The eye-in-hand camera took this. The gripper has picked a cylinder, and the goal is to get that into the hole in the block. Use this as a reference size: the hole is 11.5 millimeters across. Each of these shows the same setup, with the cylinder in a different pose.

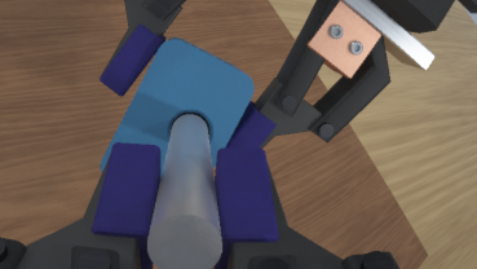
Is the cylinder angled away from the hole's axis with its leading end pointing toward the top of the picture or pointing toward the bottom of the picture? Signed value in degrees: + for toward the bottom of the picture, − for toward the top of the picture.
-1
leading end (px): x=189, y=131

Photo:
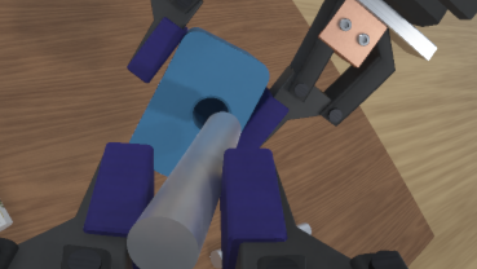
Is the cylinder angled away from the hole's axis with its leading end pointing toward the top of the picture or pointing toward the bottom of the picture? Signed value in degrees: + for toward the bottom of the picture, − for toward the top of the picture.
+1
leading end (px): x=222, y=129

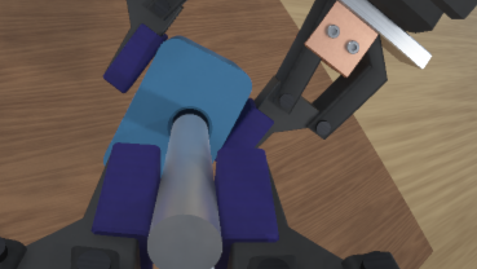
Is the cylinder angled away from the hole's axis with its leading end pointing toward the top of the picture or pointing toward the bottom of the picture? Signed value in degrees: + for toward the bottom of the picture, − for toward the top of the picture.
0
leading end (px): x=189, y=131

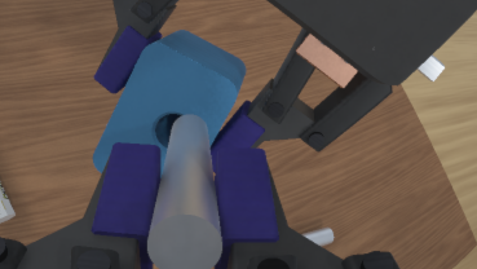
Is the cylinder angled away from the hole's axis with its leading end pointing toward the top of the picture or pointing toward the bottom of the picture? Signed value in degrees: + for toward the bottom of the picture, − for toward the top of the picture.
+6
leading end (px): x=189, y=131

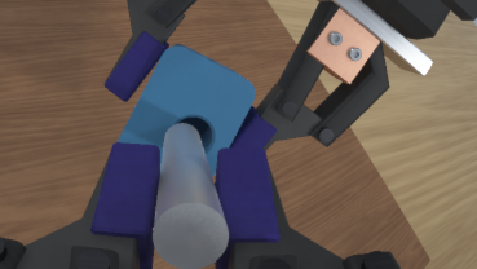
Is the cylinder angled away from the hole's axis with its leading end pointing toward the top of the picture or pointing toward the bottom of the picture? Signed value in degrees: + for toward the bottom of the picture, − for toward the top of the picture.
+2
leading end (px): x=182, y=140

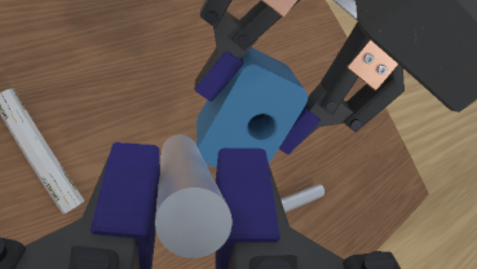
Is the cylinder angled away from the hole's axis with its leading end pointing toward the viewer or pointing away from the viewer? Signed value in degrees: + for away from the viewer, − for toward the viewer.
+18
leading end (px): x=179, y=152

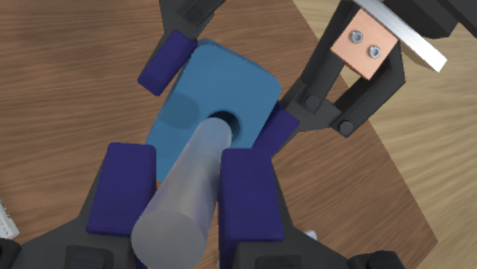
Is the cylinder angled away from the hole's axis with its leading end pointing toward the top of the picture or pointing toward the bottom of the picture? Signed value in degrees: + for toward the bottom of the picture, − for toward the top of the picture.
+3
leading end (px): x=213, y=135

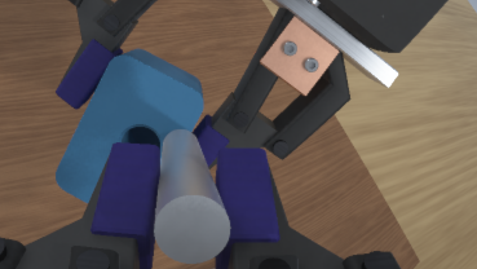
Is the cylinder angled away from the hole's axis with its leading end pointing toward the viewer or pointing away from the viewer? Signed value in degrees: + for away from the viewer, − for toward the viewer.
+6
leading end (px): x=180, y=146
